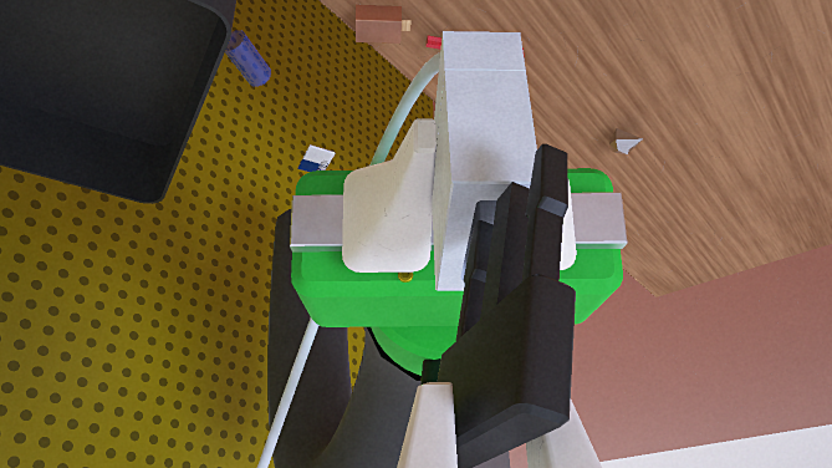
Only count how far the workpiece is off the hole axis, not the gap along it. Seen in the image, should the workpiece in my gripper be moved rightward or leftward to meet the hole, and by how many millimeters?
Leftward, 8.3 mm
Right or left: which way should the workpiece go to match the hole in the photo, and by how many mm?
Left, 8.3 mm
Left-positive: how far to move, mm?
8.3 mm
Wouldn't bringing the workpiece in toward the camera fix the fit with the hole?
No
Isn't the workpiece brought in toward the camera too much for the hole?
Yes
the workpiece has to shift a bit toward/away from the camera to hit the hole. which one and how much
away, 18.8 mm
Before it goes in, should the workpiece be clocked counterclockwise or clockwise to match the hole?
counterclockwise
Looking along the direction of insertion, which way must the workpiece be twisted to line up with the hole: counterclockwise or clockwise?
counterclockwise
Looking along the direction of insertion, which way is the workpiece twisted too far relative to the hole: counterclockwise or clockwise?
clockwise
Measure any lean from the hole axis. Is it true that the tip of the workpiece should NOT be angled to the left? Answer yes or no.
no
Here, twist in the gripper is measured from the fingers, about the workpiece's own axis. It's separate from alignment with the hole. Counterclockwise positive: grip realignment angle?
+20°
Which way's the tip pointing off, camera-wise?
Away from the camera.
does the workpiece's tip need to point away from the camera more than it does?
no
